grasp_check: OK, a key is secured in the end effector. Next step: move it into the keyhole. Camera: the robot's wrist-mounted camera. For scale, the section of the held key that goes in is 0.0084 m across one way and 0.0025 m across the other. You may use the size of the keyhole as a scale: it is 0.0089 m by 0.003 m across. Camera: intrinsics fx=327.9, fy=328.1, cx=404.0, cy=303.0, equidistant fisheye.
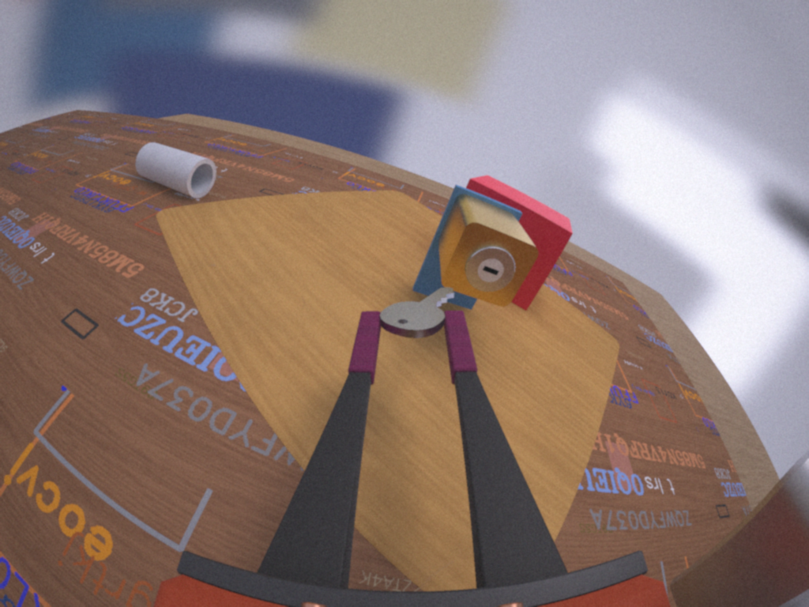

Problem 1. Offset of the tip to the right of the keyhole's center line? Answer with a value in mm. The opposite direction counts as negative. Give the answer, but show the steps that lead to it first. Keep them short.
Tip at [450, 290], keyhole at [490, 270]
Gap along the axis ≈ 15.3 mm
Pushed straight in, it lands at [448, 275]
Its miss has a component of 41.9 px to the left
Scale that way ≈ 1.84 px/mm
Offset = 41.9 / 1.84 = 22.8 mm
Answer: -22.8

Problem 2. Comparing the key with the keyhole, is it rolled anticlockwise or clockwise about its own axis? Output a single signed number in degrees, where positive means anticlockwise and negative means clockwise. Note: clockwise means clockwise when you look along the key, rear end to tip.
+21

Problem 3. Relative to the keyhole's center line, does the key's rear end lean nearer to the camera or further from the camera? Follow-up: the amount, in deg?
Nearer, 19°

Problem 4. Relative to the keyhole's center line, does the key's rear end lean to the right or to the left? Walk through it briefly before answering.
Tip at [450, 290]
50 mm back along its center line: [396, 330]
If it were straight, that would be at [457, 359]
The difference has a component of 52.6 px to the left
At about 2.6 px/mm, that's 52.6 / 2.6 = 20.2 mm
Its rear end leans asin(20.2 / 50) = 24° that way, so its tip points to the right
Answer: Left

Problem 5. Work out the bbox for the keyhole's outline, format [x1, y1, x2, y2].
[482, 265, 499, 275]

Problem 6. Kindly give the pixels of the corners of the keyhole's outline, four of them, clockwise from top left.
[484, 265], [499, 270], [496, 275], [482, 270]

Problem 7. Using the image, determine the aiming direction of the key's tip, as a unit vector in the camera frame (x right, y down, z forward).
[0.52, -0.34, 0.78]

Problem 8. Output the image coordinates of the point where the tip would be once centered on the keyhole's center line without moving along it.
[495, 285]

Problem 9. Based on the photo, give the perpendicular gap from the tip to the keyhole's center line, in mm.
23.0 mm
